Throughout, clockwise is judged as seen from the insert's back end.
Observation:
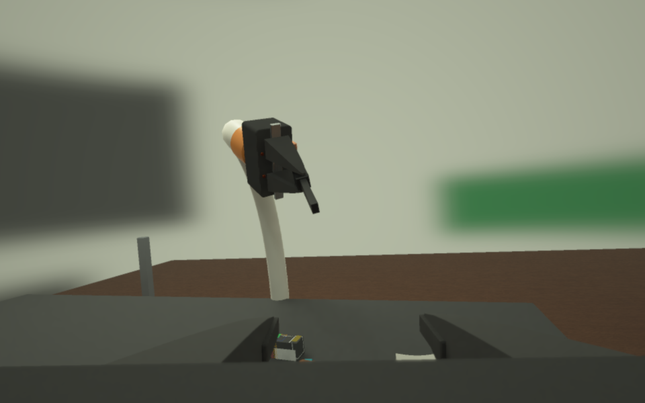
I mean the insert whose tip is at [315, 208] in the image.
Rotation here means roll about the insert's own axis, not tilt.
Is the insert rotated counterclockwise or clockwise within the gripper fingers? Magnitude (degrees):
Clockwise, 11°
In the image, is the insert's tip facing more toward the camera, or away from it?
Toward
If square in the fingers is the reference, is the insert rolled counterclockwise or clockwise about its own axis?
Clockwise
